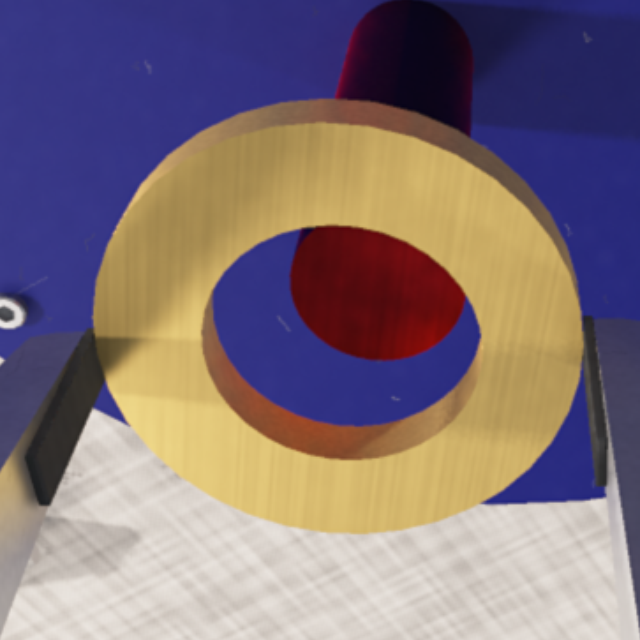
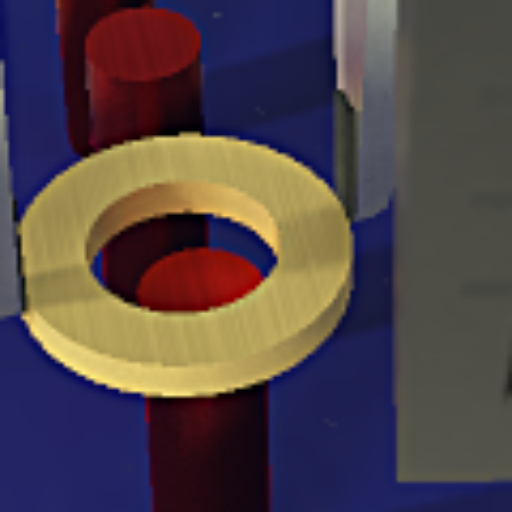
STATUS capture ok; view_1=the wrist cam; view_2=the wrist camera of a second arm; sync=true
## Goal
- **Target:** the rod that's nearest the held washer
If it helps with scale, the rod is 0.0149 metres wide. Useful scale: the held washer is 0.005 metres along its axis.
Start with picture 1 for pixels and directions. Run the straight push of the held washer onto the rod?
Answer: Yes. It's lined up and straight, so push it straight on.
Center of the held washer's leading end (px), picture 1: [349, 317]
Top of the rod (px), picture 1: [378, 287]
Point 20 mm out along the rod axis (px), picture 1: [359, 424]
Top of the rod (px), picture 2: [201, 292]
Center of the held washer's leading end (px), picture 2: [184, 277]
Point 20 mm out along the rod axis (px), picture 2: [196, 162]
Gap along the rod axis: 3.8 mm
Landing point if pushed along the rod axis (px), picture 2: [185, 301]
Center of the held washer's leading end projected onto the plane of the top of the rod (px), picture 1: [353, 294]
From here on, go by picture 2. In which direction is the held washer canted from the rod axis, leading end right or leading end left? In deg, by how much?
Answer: 0°
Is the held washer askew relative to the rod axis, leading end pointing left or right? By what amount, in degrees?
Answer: 0°
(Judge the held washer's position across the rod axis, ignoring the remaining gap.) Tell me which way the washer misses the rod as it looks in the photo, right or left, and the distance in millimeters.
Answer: Left, 1.9 millimeters
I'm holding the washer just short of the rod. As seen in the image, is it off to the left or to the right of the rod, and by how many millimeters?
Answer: To the left, 1.9 mm
